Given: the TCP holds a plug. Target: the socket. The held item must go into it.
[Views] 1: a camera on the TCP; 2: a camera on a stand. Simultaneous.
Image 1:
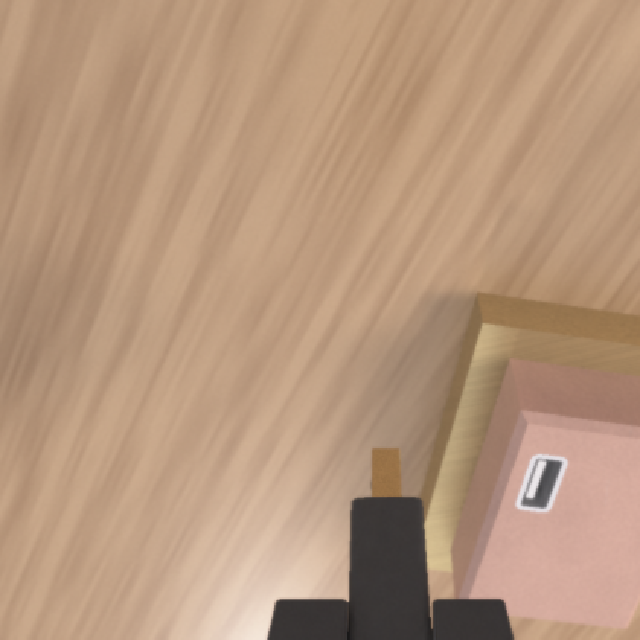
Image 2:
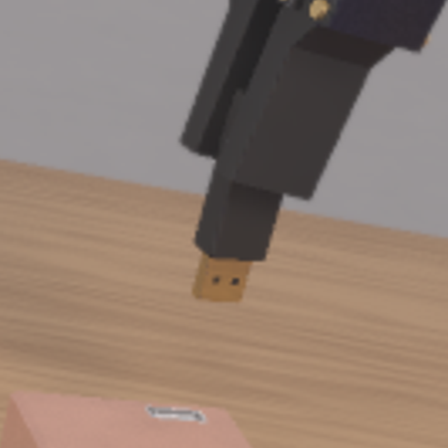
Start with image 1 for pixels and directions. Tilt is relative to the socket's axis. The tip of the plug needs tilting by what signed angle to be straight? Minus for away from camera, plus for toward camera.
+2.2°

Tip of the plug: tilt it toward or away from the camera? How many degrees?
Toward, 2.2°

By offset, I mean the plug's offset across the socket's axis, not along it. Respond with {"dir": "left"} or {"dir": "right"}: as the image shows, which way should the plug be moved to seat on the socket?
{"dir": "right"}

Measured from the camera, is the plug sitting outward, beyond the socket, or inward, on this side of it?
Inward

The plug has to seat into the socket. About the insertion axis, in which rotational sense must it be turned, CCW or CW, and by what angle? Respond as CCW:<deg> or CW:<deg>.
CW:10.3

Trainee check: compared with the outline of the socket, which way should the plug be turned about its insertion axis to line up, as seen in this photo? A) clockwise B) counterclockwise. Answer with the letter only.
A

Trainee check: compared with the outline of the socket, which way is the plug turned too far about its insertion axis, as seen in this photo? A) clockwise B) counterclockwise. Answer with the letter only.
B
